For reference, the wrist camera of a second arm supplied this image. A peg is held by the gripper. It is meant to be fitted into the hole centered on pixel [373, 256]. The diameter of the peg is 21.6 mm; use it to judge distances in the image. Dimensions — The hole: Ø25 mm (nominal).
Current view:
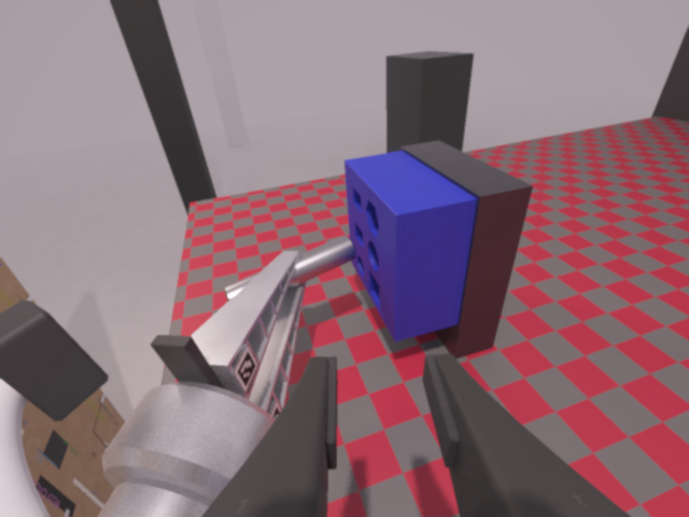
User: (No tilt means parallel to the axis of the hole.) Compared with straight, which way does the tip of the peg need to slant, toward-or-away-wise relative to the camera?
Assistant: Toward the camera
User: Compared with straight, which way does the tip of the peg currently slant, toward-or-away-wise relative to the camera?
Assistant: Away from the camera
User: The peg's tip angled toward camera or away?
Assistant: away
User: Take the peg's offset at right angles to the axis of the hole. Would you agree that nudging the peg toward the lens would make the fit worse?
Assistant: No
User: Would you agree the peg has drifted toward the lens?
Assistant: No
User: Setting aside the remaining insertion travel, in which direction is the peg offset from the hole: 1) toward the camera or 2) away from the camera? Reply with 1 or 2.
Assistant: 2
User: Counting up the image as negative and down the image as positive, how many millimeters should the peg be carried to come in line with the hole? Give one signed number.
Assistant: +11.3 mm
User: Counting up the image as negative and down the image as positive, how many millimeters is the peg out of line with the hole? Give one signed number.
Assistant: -11.3 mm
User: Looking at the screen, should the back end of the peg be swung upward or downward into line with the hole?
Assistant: upward
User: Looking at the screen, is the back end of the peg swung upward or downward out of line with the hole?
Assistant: downward
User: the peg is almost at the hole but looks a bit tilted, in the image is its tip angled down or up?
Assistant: its tip is angled up.
